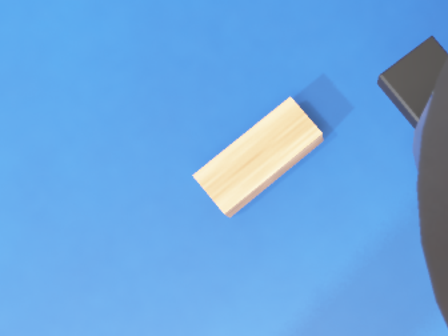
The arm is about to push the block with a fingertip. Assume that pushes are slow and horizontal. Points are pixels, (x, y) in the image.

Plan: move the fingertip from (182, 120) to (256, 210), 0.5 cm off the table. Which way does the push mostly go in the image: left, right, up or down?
down

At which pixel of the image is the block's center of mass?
(259, 157)

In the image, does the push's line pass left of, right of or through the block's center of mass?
Left of it

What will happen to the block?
It slides, and turns counterclockwise by about 60° (seen from above).
